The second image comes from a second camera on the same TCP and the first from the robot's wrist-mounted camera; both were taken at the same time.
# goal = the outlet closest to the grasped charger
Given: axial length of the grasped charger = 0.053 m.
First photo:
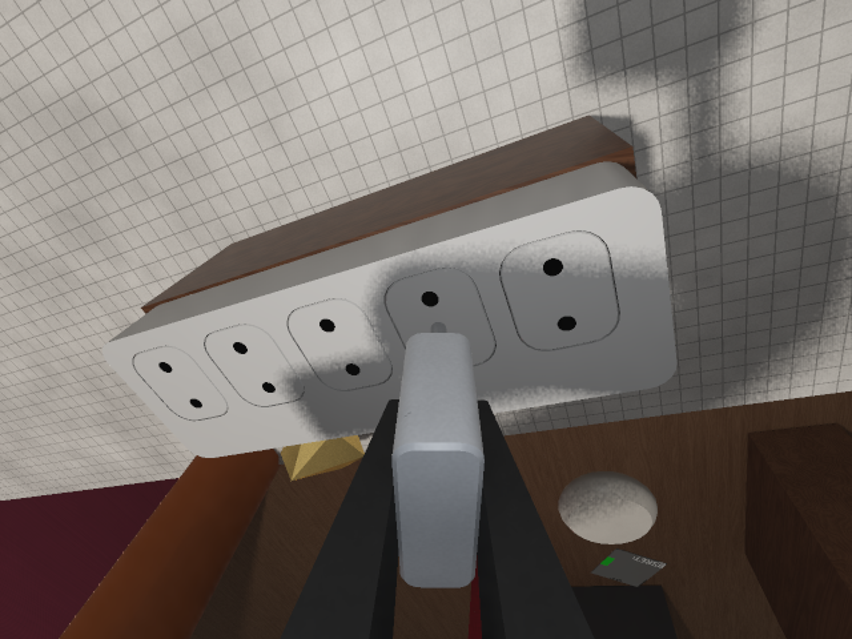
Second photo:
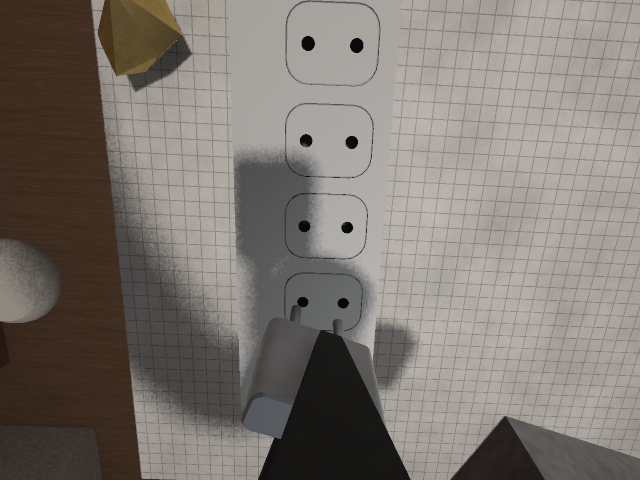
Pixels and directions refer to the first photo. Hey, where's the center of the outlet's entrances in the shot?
[440, 324]
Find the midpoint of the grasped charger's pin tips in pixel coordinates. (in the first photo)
[438, 356]
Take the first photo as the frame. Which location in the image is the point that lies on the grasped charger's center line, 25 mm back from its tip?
[438, 417]
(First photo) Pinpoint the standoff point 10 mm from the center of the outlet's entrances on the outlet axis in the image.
[436, 343]
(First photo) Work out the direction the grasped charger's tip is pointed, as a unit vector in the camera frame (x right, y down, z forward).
[0.02, -0.49, 0.87]
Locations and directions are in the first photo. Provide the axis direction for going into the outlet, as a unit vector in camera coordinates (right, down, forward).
[0.15, -0.53, 0.83]
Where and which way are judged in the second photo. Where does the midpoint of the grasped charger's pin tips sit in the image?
[317, 315]
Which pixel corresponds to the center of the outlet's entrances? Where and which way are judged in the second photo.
[323, 302]
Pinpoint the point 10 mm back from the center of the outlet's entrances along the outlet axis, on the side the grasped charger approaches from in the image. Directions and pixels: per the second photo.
[323, 312]
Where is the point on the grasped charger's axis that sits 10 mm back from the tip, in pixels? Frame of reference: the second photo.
[317, 330]
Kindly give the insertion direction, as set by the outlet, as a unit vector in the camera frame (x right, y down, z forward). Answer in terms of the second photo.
[-0.01, -0.23, 0.97]
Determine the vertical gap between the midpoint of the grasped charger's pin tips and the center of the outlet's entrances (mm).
12.8
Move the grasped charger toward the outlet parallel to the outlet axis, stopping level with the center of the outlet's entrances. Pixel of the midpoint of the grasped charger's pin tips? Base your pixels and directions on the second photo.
[317, 302]
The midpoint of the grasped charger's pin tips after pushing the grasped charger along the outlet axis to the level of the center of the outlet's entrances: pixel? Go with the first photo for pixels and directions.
[443, 331]
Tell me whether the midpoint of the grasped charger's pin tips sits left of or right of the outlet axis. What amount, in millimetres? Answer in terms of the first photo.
1.3 mm right
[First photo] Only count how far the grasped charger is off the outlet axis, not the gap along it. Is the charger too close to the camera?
No.
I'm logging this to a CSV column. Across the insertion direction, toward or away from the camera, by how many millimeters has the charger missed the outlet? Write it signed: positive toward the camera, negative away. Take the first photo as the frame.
-2.2
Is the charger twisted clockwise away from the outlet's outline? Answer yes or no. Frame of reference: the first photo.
Yes
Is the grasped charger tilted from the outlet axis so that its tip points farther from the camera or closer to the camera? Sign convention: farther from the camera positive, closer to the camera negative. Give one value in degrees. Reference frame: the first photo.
4
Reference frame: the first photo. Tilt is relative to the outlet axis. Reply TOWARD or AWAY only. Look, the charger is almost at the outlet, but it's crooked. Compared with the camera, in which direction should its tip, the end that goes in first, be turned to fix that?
TOWARD
